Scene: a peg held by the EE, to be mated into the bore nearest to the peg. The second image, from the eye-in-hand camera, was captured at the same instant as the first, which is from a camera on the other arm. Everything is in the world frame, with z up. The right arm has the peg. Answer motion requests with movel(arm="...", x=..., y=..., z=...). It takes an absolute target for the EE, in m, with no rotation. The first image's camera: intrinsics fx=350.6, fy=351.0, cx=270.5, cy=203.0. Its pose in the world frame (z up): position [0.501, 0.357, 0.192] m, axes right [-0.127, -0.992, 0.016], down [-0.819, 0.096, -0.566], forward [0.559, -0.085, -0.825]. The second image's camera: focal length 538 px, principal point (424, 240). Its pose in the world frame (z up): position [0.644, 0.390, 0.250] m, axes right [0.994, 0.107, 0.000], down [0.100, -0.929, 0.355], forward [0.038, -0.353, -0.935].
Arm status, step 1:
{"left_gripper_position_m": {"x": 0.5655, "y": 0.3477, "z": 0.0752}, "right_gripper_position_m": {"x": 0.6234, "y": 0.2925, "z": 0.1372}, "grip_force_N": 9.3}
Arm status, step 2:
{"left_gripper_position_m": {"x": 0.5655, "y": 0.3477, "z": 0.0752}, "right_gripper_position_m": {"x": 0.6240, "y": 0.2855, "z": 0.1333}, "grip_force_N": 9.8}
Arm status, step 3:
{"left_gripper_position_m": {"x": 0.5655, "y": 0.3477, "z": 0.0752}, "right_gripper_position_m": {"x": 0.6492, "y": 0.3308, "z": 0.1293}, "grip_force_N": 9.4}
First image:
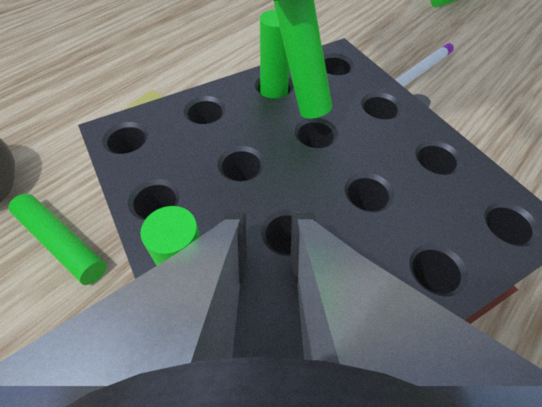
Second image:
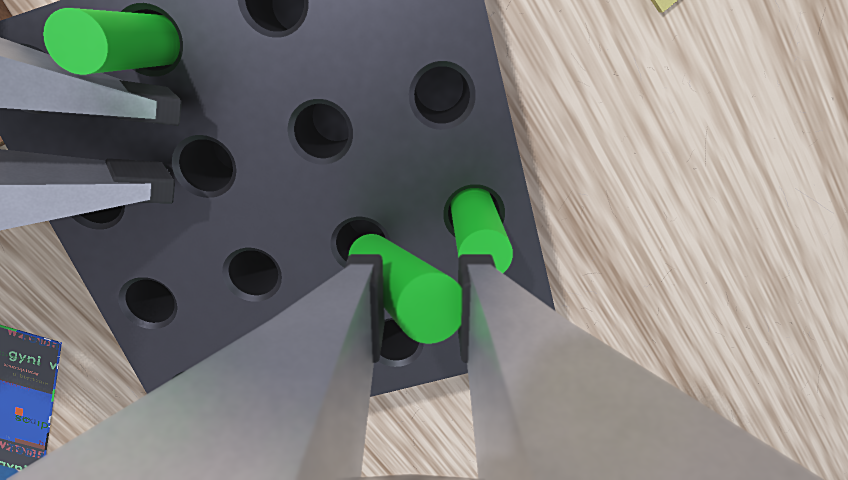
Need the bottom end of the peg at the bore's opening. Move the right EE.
movel(arm="right", x=0.6444, y=0.3303, z=0.1185)
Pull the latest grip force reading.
9.4 N
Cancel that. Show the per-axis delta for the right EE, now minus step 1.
{"x": 0.0258, "y": 0.0383, "z": -0.0079}
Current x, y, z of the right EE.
{"x": 0.6492, "y": 0.3308, "z": 0.1293}
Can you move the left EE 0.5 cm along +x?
movel(arm="left", x=0.5705, y=0.3477, z=0.0752)
